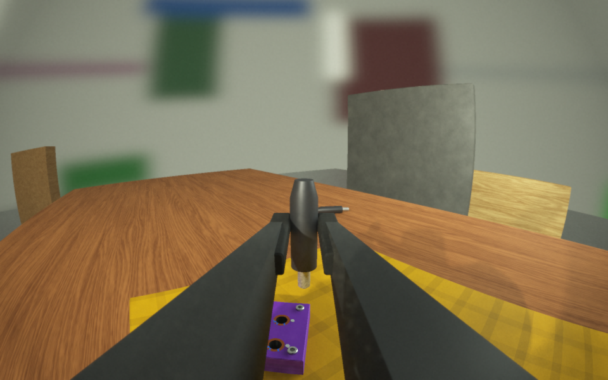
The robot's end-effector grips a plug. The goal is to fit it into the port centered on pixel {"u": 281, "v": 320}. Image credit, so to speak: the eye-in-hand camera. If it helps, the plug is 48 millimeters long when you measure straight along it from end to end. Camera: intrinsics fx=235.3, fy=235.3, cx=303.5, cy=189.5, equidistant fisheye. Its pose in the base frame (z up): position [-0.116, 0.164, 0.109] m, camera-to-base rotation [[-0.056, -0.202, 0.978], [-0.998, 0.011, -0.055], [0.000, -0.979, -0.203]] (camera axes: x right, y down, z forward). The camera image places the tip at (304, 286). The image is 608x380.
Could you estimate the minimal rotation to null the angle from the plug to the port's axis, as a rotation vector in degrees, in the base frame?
[0, 0, 0]
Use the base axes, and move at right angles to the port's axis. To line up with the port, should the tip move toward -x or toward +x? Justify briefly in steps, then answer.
Move to the right ≈ -11.5 mm, along [0.01, -1.00, 0.00]
Move further from the camera ≈ 8.3 mm, along [1.00, 0.01, 0.00]
x: -11.5 × 0.01 + 8.3 × 1.0 = 8.2 mm
So: +x
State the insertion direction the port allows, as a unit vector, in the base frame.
[0.00, 0.00, -1.00]
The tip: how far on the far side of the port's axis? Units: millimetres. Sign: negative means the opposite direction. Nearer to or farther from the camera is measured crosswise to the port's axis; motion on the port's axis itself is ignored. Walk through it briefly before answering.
Tip at (304, 286), port at (281, 320)
Gap along the axis ≈ 28.9 mm
Pushed straight in, it lands at (304, 330)
Its miss has a component of 10.6 px nearer to the camera
Scale that way ≈ 1.27 px/mm
Offset = 10.6 / 1.27 = 8.3 mm
So: -8.3
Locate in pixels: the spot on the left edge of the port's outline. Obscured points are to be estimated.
(275, 320)
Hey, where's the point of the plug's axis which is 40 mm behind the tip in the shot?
(304, 200)
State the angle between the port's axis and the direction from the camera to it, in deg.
47°
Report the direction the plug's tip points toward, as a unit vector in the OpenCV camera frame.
[0.00, 0.98, 0.20]
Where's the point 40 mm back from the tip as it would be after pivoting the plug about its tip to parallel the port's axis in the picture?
(304, 200)
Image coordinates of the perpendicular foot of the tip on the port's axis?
(278, 277)
